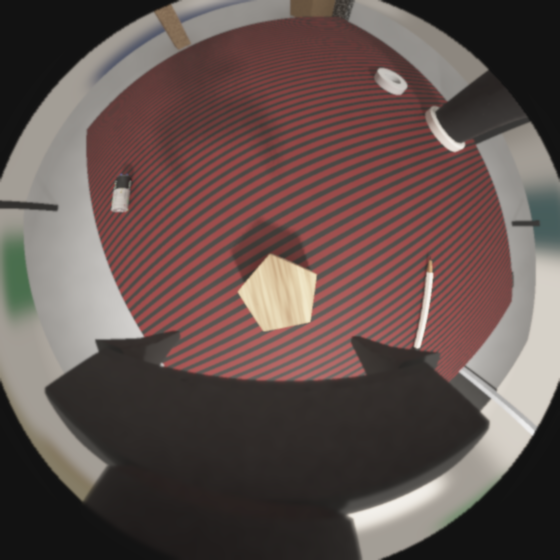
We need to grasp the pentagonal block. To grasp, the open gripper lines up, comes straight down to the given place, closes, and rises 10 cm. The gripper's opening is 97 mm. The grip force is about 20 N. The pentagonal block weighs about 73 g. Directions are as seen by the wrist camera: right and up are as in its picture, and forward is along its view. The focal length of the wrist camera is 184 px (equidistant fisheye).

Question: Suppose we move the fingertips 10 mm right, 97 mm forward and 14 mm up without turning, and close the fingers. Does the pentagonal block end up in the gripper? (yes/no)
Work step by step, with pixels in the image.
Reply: Open fingertips: (234, 296) and (326, 297)
Their height above the table: 13 mm
Way in: clear.
The fingers overlap it by 20 mm from their tips.
Width at the pads: 66 mm
Once gripped, the pads press on it about 20° from head-on.
Weight: about 73 g
Center of mass: (279, 291), 7 mm horizontally from the middle of where it's gripped
The pads can hold that.
Answer: yes

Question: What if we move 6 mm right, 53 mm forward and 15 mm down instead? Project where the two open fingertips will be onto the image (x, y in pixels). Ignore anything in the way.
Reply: (219, 334) and (333, 336)

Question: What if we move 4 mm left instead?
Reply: (174, 333) and (344, 340)

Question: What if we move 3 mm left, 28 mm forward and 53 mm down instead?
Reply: (203, 386) and (327, 391)

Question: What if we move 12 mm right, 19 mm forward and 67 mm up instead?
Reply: (210, 227) and (356, 228)
